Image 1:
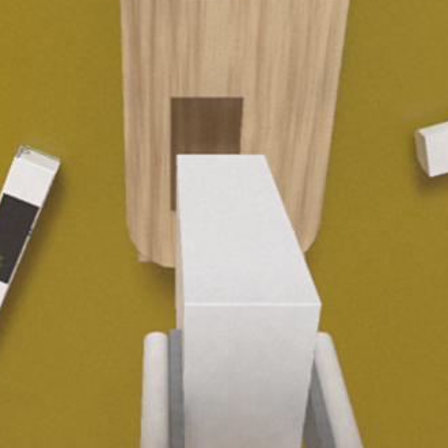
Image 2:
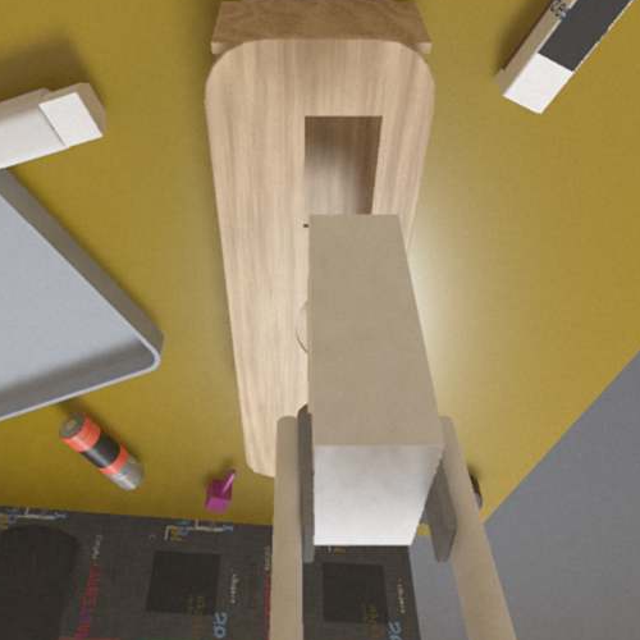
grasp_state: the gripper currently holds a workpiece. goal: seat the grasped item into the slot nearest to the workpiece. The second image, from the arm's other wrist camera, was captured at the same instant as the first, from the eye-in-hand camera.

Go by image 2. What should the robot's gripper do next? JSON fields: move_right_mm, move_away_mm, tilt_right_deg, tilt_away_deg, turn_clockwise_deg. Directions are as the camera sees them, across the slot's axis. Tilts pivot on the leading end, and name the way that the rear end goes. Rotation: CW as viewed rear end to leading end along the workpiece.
{"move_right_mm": 0.3, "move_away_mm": 0.0, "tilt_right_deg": 0, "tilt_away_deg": 0, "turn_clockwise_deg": 0}
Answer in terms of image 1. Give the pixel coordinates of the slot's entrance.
[205, 158]
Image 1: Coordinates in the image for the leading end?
[217, 225]
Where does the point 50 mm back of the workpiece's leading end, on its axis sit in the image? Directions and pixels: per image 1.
[237, 348]
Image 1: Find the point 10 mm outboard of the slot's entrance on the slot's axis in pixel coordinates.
[207, 170]
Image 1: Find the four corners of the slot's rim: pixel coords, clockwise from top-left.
[170, 96], [243, 96], [236, 213], [170, 213]
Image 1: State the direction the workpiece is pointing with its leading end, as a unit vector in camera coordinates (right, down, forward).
[0.00, -0.46, 0.89]
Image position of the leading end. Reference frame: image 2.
[348, 275]
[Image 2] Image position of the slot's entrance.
[340, 176]
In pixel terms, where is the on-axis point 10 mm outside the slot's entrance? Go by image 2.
[341, 194]
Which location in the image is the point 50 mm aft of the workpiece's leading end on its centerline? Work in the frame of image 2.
[363, 439]
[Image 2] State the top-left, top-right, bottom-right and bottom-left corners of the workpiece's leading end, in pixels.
[308, 214], [398, 214], [380, 326], [306, 326]
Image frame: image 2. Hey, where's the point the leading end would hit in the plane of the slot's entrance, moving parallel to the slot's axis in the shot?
[338, 176]
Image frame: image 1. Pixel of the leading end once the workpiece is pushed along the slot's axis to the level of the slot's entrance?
[206, 158]
